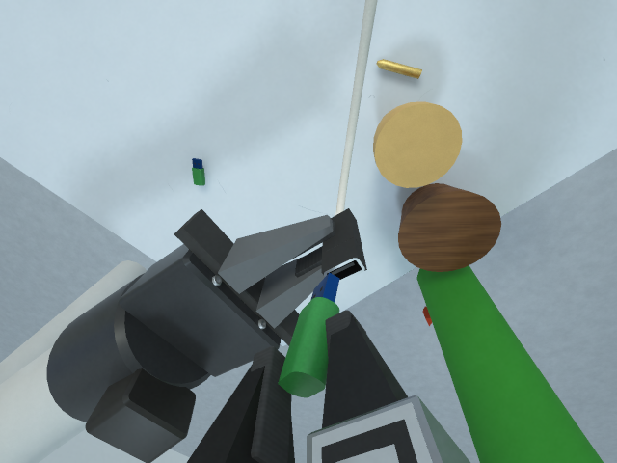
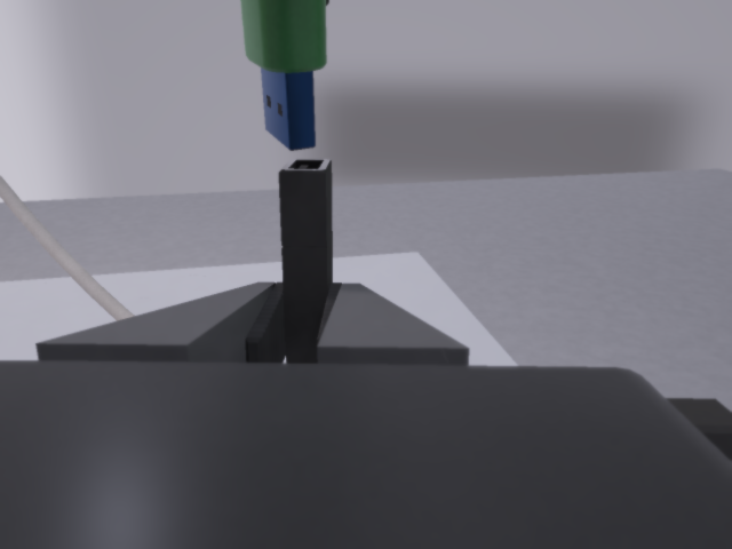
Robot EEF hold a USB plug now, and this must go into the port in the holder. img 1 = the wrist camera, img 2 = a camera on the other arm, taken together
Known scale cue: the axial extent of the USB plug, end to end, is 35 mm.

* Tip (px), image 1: [326, 283]
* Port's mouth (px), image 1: [344, 271]
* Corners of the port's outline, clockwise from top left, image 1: [326, 273], [355, 259], [362, 269], [333, 283]
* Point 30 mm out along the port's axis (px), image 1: [349, 340]
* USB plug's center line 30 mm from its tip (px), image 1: [305, 364]
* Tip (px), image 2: [289, 138]
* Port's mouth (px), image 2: [306, 164]
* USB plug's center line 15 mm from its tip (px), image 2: [284, 41]
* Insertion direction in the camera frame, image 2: [-0.01, 0.95, 0.32]
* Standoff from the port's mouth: 5 mm
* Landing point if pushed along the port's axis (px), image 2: [290, 169]
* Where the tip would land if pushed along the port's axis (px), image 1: [326, 275]

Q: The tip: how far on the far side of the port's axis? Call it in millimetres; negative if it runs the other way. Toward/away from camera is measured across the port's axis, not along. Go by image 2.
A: -6

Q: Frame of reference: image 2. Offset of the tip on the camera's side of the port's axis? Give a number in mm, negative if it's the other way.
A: +6

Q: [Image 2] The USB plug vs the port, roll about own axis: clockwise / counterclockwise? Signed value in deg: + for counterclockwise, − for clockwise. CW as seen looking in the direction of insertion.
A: +28

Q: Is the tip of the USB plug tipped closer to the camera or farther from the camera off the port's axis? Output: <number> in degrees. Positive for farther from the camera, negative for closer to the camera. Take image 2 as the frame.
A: +13

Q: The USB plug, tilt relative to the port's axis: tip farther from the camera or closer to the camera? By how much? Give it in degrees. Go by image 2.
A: Farther, 13°

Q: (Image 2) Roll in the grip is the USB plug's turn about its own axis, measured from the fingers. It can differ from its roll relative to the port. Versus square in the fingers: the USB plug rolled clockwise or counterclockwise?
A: Counterclockwise

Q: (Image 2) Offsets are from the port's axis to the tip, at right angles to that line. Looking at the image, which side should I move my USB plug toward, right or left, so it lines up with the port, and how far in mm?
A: Right, 3 mm

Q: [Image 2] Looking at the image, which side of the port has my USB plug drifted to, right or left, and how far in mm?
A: Left, 3 mm

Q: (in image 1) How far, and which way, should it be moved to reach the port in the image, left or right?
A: 7 mm right

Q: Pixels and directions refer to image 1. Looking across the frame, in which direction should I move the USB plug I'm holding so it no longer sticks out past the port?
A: To the right.
